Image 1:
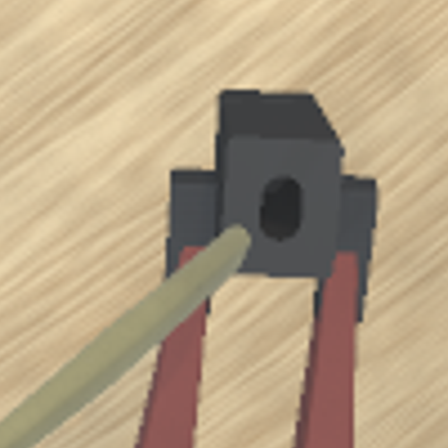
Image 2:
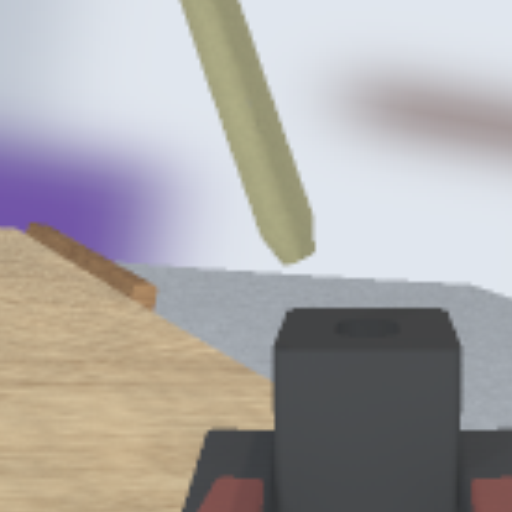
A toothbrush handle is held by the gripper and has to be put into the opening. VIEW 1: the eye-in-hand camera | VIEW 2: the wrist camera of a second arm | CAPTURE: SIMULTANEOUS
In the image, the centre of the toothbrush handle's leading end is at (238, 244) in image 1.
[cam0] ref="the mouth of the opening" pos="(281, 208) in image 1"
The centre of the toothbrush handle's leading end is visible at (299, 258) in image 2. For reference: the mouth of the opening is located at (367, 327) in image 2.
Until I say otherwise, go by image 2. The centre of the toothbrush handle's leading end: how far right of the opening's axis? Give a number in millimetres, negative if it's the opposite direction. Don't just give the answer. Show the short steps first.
Leading end at (299, 258), opening at (367, 327)
Gap along the axis ≈ 9.1 mm
Pushed straight in, it lands at (299, 334)
Its miss has a component of 67.6 px left
Scale that way ≈ 8.3 px/mm
Offset = 67.6 / 8.3 = 8.1 mm
Final answer: -8.1
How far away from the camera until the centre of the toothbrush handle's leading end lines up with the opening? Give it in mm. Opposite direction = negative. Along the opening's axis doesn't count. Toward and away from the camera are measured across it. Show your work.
Image 2: leading end at (299, 258), opening at (367, 327)
Image 1: leading end at (238, 244), opening at (281, 208)
Let g be the gap along the axis, d the offset away from image 2's camera, and s the offset to the right in image 2
s ≈ -8.2 mm
In image 2 it looks 8.1 mm out along the axis: 0.98 g + 0.2 d + 0.01 s = 8.1
In image 1 it looks 3.7 mm out along the axis: 0.27 g - 0.91 d + 0.31 s = 3.7
Solving: g = 9.2 mm, d = -4.1 mm
Final answer: 4.1
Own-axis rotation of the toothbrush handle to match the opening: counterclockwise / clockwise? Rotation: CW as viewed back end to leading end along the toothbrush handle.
Counterclockwise
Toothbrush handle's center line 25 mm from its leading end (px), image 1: (193, 283)
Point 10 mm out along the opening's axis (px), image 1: (286, 223)
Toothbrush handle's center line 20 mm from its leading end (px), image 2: (243, 98)
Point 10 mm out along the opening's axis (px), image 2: (367, 247)
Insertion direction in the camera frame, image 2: [0.00, 1.00, 0.03]
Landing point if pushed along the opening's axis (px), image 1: (236, 230)
